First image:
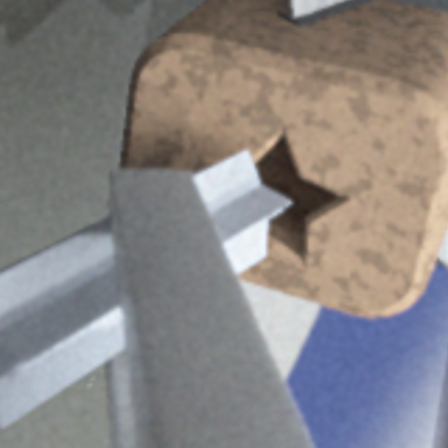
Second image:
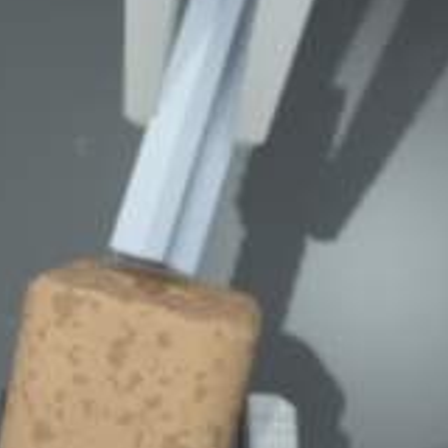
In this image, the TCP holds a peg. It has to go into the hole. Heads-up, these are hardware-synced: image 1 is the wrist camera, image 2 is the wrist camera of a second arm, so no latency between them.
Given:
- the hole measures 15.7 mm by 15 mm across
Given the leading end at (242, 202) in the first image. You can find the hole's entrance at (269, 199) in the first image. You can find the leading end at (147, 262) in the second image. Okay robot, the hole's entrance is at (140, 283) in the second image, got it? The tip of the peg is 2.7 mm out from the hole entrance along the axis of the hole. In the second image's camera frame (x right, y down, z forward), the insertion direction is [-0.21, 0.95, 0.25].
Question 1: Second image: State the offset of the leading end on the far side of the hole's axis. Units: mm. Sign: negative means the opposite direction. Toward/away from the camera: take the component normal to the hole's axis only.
+2.5

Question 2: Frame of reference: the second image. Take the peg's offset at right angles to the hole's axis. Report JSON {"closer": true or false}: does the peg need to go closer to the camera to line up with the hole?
{"closer": true}

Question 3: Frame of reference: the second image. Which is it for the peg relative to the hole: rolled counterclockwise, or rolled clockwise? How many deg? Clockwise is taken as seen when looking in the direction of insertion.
4 deg counterclockwise

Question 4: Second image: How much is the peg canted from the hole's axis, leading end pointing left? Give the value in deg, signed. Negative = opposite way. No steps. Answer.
+5

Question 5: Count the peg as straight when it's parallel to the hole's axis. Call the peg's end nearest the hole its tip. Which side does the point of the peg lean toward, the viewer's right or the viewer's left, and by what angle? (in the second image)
The viewer's left, 5°

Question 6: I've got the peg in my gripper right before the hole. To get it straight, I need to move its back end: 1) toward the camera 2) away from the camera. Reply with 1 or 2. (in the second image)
1

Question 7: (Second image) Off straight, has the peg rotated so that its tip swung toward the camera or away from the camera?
Toward the camera
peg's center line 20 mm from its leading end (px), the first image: (152, 253)
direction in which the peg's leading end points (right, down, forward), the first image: [0.62, -0.19, 0.76]
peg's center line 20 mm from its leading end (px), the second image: (189, 131)
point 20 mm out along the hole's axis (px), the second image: (170, 142)
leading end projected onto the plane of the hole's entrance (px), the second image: (143, 281)
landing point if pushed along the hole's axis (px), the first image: (249, 193)

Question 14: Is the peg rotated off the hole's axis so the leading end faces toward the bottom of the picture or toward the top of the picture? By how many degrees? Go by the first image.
5 deg down

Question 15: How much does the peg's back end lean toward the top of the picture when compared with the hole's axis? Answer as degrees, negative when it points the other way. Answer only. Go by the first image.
+5
